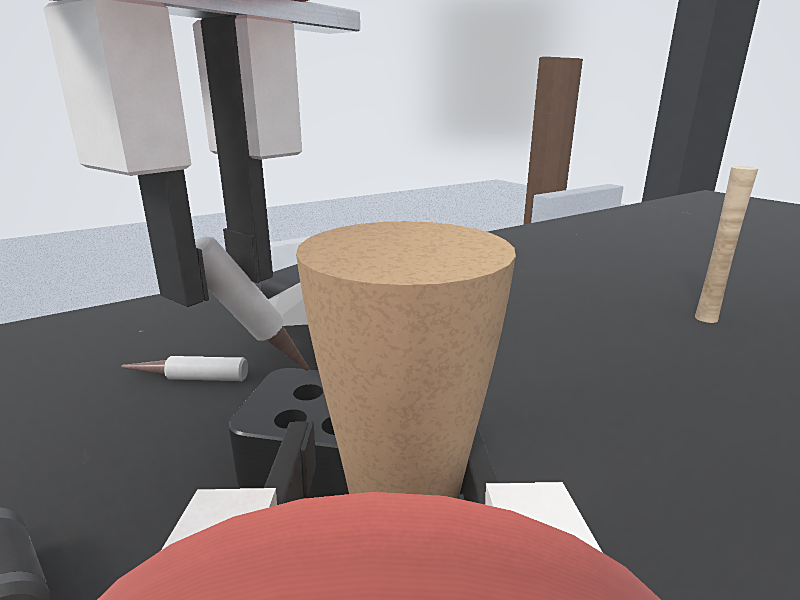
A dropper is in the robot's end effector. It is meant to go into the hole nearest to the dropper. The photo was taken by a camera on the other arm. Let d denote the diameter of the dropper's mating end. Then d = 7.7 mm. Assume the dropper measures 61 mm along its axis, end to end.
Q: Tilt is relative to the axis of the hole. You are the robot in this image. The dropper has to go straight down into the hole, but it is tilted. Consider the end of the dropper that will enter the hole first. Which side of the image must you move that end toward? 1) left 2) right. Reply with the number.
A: 1
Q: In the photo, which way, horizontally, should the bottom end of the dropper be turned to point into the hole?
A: Left
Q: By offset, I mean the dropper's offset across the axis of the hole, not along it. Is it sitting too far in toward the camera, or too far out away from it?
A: Too far in toward the camera
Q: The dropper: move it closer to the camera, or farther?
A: Farther
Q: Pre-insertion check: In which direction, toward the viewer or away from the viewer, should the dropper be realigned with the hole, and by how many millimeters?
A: Away from the viewer, 3.9 mm
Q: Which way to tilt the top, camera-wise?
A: Away from the camera.
